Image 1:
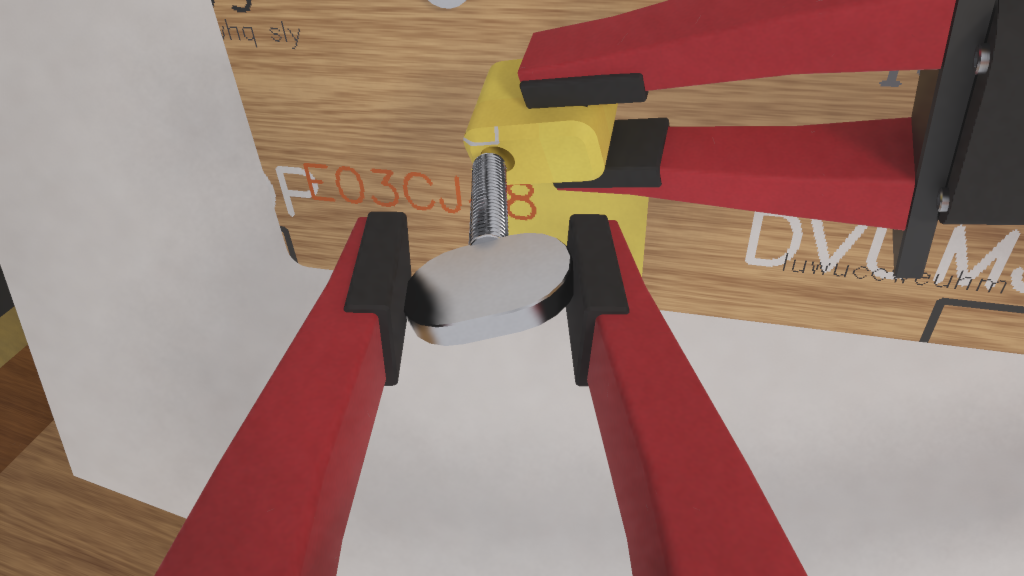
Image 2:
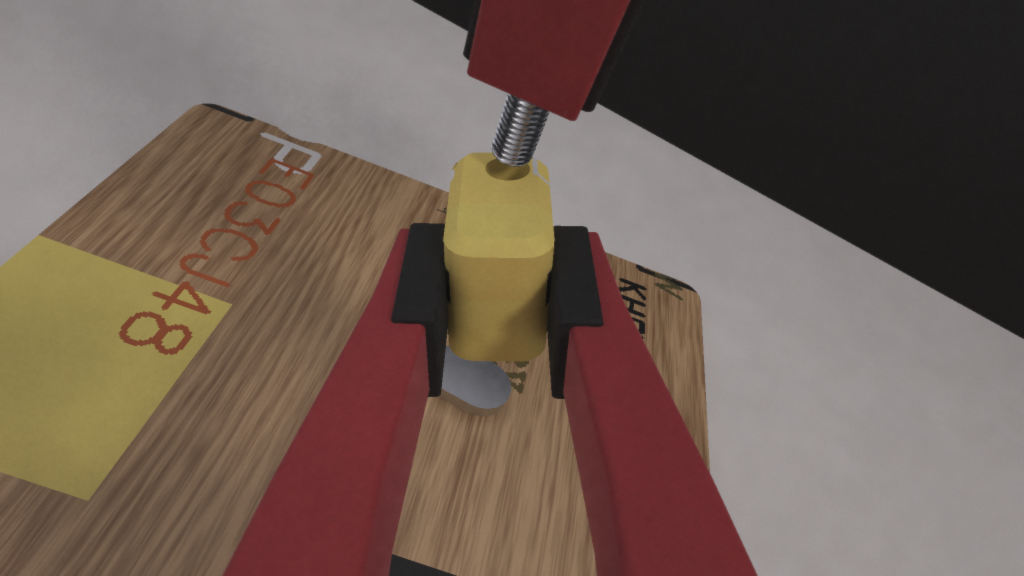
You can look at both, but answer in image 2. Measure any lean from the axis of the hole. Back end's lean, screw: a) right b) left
a

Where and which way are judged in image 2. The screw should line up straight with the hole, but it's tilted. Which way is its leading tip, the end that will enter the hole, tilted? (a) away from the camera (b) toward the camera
a

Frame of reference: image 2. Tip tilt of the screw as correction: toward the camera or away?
As correction, the tip should be tilted 18° toward the camera.

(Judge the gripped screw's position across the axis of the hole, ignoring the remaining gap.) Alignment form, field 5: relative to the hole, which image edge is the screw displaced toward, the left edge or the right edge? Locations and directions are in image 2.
Right edge

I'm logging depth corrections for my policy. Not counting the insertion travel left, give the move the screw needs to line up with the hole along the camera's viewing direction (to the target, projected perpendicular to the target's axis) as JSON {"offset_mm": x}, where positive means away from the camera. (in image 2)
{"offset_mm": -1}

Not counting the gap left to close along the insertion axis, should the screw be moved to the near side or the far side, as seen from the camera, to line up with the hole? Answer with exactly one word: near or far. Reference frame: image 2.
near
